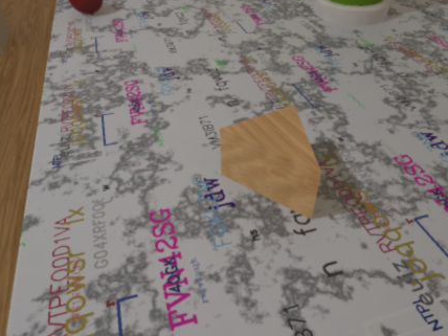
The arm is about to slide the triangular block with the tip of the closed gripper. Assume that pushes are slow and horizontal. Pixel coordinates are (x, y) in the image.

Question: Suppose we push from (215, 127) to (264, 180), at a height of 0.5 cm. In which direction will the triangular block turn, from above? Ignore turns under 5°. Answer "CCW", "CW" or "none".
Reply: CCW
